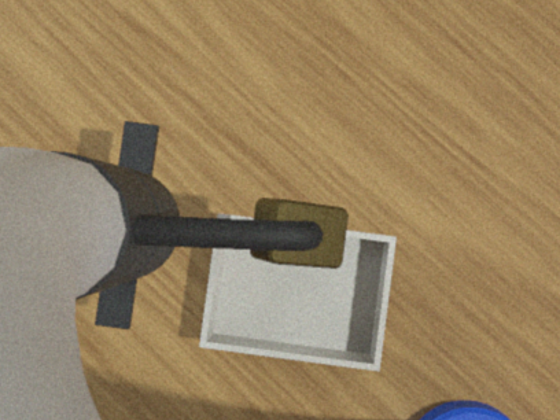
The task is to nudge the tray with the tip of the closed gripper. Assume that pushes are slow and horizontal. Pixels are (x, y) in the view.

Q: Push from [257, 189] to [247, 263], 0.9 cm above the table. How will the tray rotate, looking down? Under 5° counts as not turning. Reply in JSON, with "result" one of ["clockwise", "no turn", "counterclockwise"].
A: {"result": "counterclockwise"}
